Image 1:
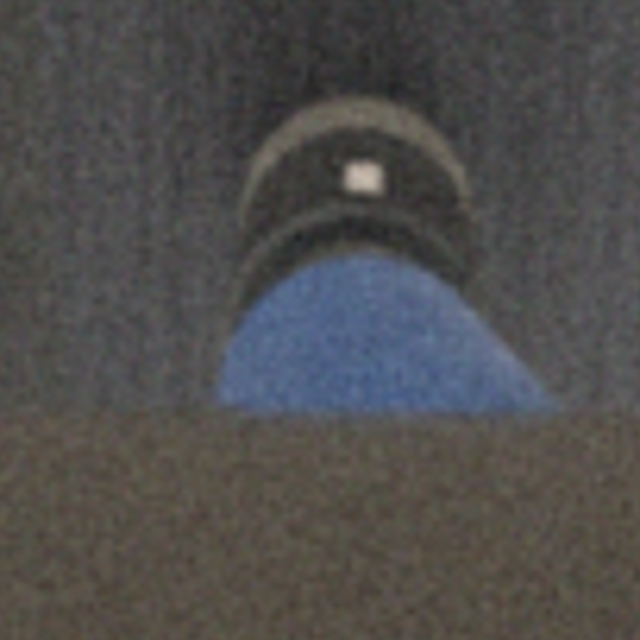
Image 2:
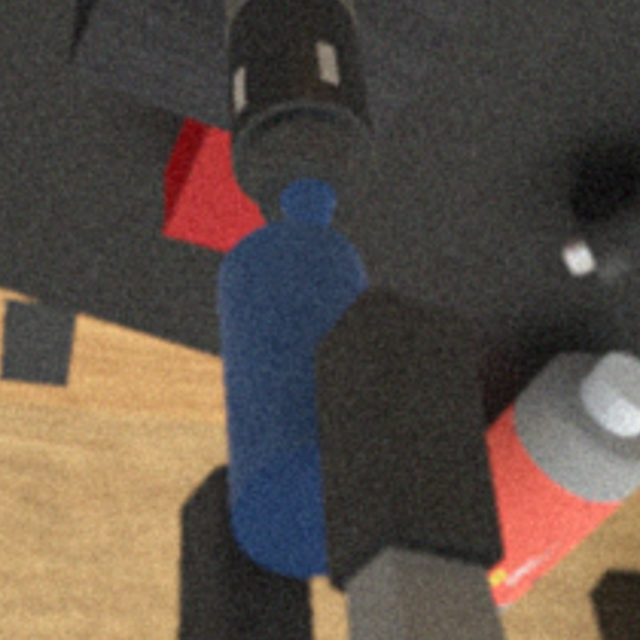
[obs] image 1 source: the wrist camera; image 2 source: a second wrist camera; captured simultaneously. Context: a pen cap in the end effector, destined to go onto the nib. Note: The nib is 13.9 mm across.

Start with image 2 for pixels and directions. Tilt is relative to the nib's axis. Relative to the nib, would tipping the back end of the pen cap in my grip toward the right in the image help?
No
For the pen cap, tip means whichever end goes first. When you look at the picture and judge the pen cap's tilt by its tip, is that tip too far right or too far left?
The tip is too far left.
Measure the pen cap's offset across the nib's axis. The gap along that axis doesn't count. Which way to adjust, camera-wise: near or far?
Far.
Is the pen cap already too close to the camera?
Yes
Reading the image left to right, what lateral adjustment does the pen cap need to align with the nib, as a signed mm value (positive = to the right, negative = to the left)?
+2.8 mm
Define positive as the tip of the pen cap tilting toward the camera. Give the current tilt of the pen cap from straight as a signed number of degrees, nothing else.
-9
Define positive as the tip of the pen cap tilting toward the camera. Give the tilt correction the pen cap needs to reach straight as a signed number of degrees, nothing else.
9
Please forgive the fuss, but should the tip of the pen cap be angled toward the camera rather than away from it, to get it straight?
Yes
